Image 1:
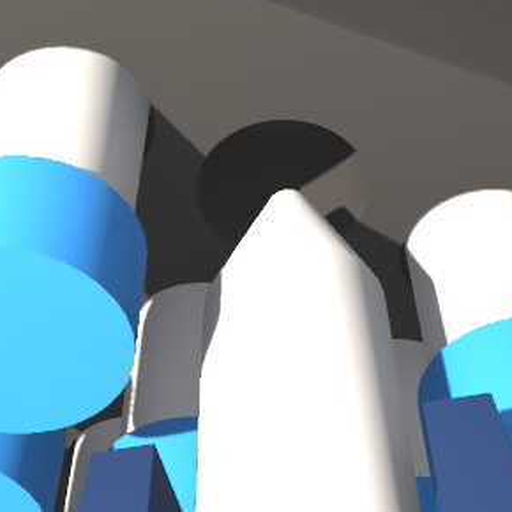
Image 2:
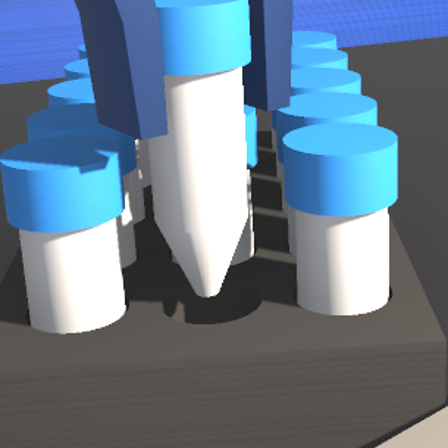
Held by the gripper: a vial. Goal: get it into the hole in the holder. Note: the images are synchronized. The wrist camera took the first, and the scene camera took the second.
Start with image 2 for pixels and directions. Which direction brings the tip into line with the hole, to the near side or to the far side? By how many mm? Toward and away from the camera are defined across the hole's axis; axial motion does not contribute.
near side, 0.4 mm
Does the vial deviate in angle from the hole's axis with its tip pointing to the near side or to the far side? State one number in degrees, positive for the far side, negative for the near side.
0
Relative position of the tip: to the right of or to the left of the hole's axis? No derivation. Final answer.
left
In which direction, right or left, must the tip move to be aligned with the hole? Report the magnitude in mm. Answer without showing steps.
right, 0.9 mm
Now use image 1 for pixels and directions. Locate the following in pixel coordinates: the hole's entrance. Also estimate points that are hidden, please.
[282, 190]
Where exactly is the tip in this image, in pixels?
[288, 205]
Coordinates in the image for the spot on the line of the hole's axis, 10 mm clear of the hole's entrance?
[284, 239]
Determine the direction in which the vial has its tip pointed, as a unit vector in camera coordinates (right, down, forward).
[0.00, -0.50, 0.87]
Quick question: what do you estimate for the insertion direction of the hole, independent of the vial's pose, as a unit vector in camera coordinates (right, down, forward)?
[0.00, -0.50, 0.86]
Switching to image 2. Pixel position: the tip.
[207, 291]
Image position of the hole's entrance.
[211, 301]
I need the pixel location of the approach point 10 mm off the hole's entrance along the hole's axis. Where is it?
[209, 262]
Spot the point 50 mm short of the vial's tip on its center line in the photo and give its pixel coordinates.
[193, 87]
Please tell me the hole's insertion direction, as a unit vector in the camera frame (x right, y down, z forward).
[0.02, 0.95, 0.31]
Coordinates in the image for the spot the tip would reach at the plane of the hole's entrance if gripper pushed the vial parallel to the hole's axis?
[207, 300]
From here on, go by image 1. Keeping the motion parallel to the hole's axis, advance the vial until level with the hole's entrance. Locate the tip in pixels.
[287, 194]
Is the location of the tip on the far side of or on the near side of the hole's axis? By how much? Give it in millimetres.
far side, 0.7 mm
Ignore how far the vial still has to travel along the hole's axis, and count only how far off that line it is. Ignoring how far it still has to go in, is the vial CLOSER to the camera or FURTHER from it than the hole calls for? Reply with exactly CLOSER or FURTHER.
FURTHER
